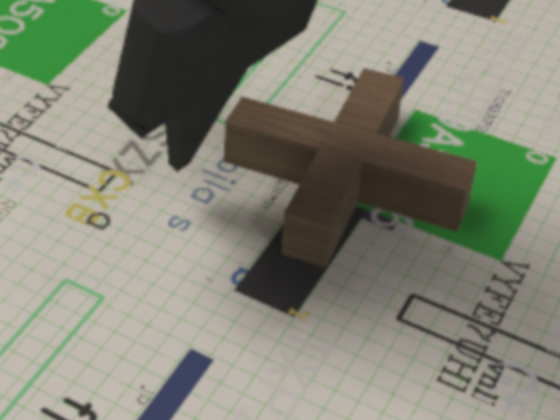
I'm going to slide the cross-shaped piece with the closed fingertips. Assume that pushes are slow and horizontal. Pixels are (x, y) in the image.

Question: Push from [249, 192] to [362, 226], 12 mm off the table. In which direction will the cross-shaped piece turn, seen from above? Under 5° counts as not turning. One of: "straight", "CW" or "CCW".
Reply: CCW
